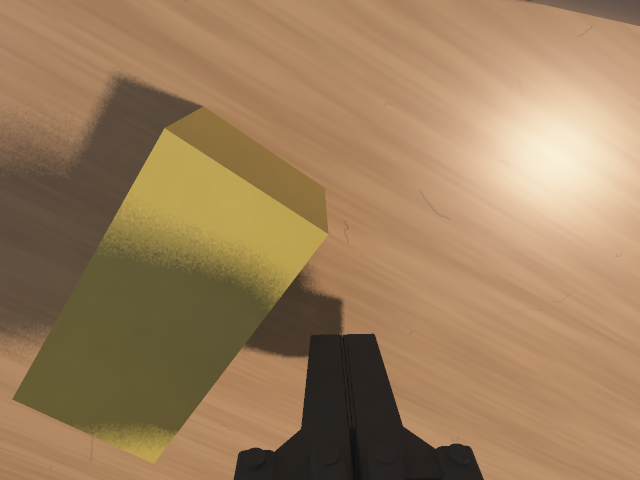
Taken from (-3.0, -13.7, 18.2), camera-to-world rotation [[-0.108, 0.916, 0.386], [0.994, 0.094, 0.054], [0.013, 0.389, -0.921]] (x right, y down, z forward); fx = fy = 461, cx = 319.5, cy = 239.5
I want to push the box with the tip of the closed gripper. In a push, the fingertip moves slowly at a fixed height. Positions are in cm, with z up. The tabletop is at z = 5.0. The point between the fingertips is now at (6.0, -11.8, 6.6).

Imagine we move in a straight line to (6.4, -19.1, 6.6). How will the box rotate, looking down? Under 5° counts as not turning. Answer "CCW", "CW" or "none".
CW

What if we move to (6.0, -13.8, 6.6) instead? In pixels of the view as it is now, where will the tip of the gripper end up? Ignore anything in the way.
(280, 360)

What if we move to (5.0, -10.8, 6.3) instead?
(380, 336)

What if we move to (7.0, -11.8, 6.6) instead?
(338, 391)

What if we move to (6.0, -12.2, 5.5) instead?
(328, 343)
